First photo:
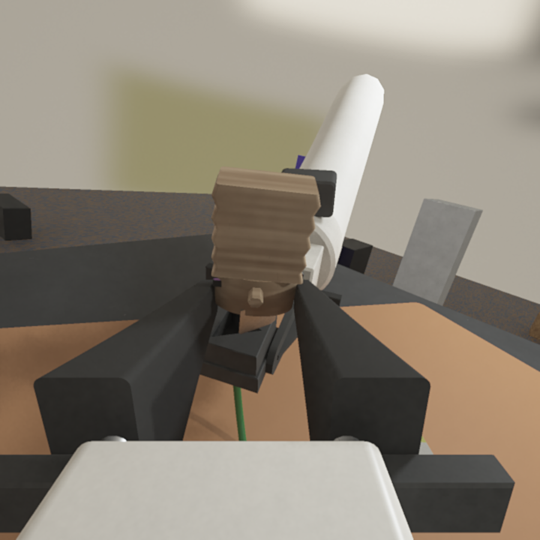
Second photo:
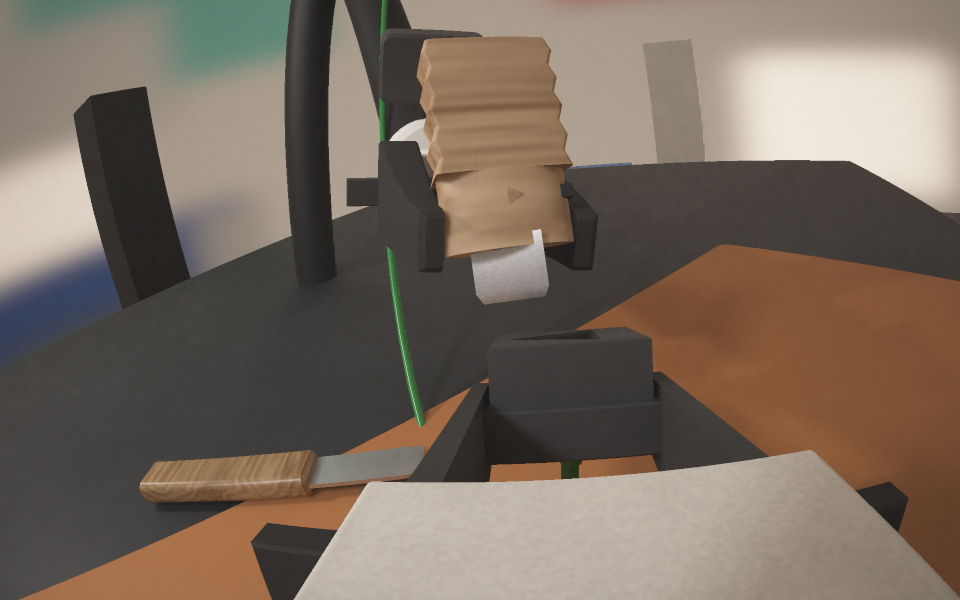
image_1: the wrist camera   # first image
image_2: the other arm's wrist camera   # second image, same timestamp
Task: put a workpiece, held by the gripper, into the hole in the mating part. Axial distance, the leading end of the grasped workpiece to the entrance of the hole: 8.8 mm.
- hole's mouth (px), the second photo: (565, 336)
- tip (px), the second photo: (518, 299)
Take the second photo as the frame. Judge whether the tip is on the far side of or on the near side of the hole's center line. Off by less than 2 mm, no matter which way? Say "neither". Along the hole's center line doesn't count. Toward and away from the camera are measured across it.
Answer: far side
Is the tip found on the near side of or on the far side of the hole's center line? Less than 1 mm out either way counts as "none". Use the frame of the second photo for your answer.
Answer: far side
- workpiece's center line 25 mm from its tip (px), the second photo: (503, 194)
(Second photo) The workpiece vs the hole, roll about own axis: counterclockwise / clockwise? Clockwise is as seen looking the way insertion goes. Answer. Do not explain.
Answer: counterclockwise
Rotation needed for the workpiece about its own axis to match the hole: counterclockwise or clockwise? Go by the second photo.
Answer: clockwise
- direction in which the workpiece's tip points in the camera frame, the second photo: [0.14, 0.99, 0.01]
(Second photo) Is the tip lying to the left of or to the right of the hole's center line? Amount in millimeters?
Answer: 10.3 mm left
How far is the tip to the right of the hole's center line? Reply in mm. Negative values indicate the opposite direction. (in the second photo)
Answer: -10.3
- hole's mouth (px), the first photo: (233, 322)
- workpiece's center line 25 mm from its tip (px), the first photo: (256, 277)
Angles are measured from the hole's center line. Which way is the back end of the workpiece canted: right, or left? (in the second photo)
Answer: It's canted left.
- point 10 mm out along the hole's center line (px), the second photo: (563, 291)
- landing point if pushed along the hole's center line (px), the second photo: (521, 337)
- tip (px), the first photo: (251, 321)
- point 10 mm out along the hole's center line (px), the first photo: (233, 307)
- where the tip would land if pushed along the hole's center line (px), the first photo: (251, 335)
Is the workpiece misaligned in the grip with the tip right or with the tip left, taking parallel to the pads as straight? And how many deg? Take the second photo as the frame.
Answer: 6.5 deg right
